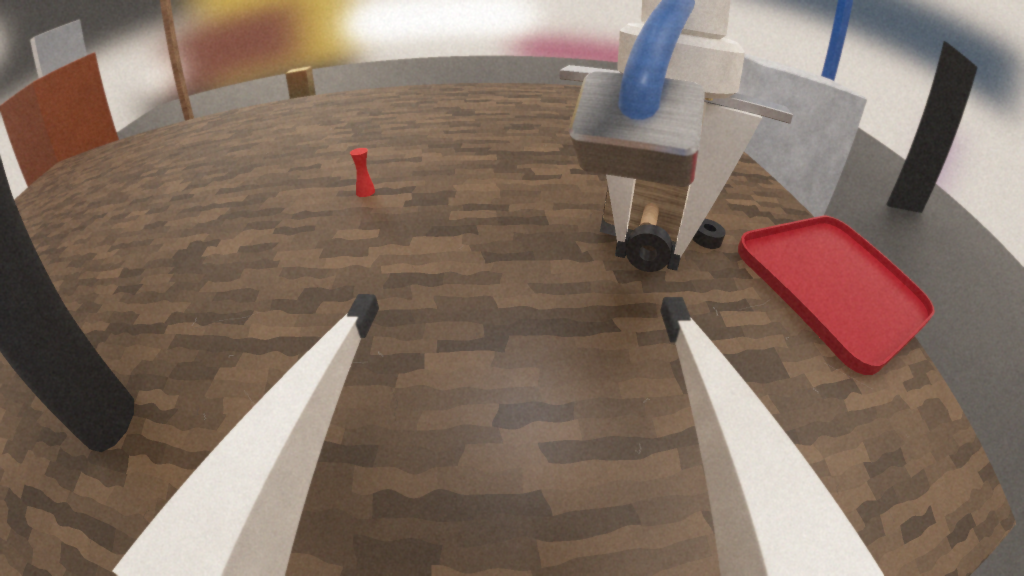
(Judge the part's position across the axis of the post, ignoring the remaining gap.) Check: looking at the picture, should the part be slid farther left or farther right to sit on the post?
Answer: Farther left
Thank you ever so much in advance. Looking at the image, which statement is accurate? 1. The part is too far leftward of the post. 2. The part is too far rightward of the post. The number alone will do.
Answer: 2
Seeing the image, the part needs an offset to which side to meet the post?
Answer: The left
